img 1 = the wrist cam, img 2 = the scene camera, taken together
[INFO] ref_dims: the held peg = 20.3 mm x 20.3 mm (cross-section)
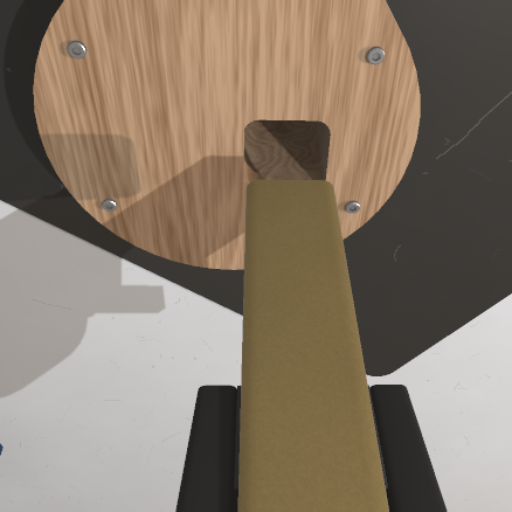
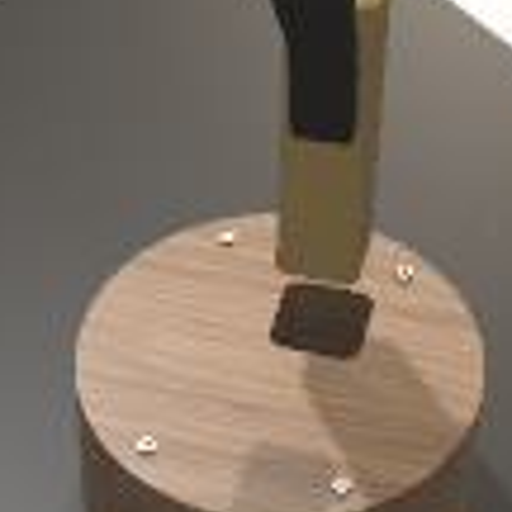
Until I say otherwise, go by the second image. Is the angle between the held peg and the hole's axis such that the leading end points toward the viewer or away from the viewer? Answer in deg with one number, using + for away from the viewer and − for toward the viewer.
0
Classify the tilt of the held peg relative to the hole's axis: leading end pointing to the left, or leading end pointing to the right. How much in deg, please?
0°
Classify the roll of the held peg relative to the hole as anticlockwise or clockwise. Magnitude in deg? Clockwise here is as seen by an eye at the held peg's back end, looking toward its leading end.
0°
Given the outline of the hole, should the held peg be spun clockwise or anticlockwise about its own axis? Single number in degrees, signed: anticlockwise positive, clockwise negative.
0
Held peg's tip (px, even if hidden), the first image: (288, 211)
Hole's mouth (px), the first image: (285, 157)
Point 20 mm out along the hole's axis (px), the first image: (288, 203)
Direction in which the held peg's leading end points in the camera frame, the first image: [-0.03, -0.65, 0.76]
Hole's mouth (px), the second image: (322, 319)
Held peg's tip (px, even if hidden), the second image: (324, 253)
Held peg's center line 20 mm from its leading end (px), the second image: (327, 194)
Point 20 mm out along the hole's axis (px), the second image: (325, 263)
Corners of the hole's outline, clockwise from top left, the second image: (288, 278), (377, 295), (357, 362), (265, 344)
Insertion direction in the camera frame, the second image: [-0.08, 0.72, 0.69]
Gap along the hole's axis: 23.7 mm
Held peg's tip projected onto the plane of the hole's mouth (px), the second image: (320, 319)
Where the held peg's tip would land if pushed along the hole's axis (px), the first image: (285, 156)
